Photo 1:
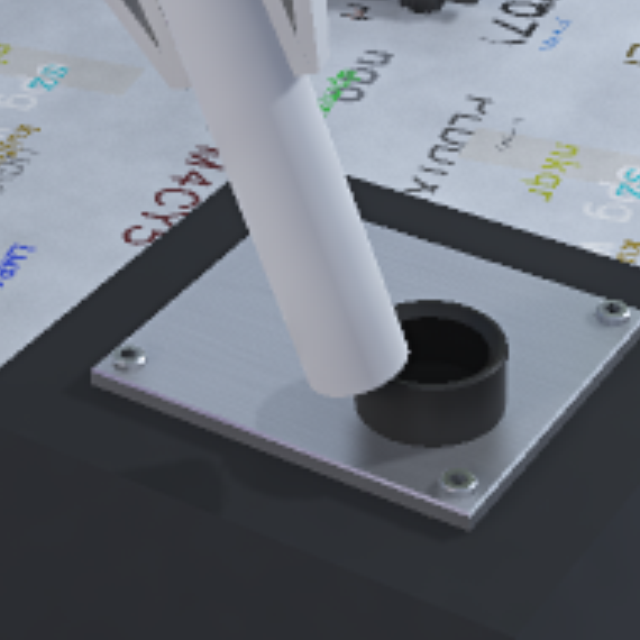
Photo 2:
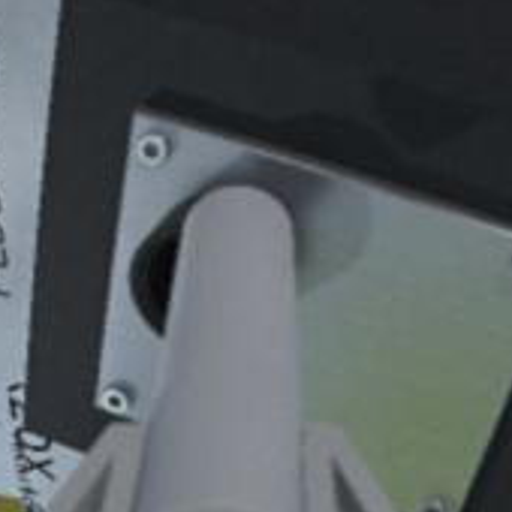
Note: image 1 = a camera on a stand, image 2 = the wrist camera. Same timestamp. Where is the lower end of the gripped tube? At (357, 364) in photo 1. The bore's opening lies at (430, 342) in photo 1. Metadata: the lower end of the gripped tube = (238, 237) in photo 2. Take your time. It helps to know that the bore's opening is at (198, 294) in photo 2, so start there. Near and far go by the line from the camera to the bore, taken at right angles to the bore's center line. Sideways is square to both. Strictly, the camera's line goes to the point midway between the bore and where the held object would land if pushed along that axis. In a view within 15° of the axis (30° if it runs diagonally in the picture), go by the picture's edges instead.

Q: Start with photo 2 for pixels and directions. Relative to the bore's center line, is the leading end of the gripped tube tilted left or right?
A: left
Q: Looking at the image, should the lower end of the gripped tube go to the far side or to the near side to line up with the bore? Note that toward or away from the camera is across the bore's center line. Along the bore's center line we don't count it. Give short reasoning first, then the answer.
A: Photo 2: leading end at (238, 237), bore at (198, 294)
Photo 1: leading end at (357, 364), bore at (430, 342)
Let g be the gap along the axis, d the offset away from photo 2's camera, and s the offset to the right in photo 2
s ≈ -0.1 mm
In photo 2 it looks -12.2 mm out along the axis: 0.59 g + 0.8 d = -12.2
In photo 1 it looks -13.2 mm across the axis (right is positive): 0.76 d - 0.65 s = -13.2
Solving: g = 3.0 mm, d = -17.5 mm
So: far side
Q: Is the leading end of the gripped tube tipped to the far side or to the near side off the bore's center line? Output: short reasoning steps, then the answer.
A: Leading end at (238, 237)
50 mm back along its center line: (228, 386)
If it were straight, that would be at (125, 397)
The difference has a component of 57.1 px to the near side
At about 5.49 px/mm, that's 57.1 / 5.49 = 10.4 mm
Its back end leans asin(10.4 / 50) = 12° that way, so its leading end points to the far side
So: far side
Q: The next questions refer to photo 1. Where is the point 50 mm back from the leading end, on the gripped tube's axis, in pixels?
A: (270, 135)
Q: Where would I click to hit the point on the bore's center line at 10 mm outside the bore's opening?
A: (431, 298)
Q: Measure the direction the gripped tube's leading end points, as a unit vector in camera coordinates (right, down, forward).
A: [0.33, 0.83, 0.45]
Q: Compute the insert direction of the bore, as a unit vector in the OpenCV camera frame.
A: [0.05, 0.85, 0.52]
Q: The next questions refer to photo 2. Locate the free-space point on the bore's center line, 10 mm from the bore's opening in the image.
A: (179, 321)
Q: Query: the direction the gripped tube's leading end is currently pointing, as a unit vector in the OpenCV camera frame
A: [0.00, -0.50, 0.86]
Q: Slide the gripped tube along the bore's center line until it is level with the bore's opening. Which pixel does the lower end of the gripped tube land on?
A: (243, 229)
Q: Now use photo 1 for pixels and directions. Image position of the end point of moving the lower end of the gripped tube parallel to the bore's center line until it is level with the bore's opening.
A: (358, 377)
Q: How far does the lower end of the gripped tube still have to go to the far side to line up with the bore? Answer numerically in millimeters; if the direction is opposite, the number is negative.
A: 11.1
